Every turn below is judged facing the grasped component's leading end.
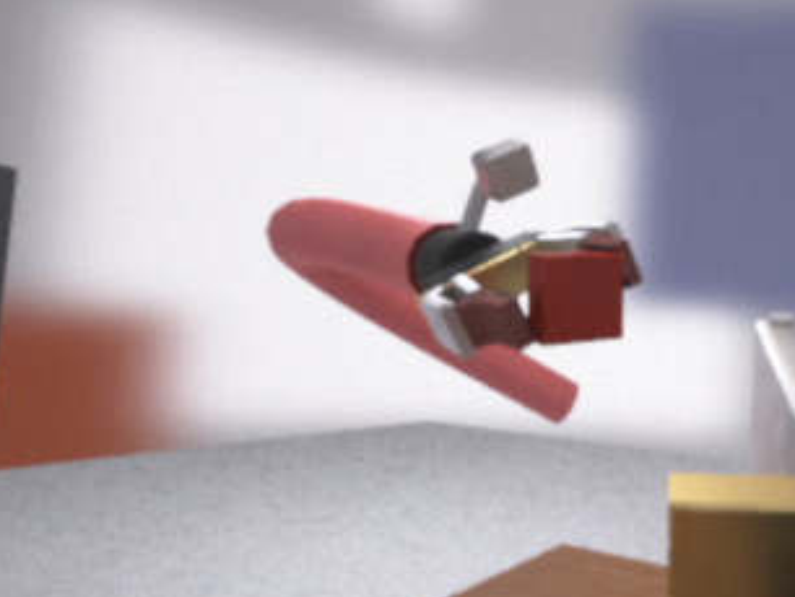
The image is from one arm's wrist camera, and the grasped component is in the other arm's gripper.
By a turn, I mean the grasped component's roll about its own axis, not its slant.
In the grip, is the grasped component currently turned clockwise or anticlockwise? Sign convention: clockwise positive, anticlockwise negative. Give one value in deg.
24
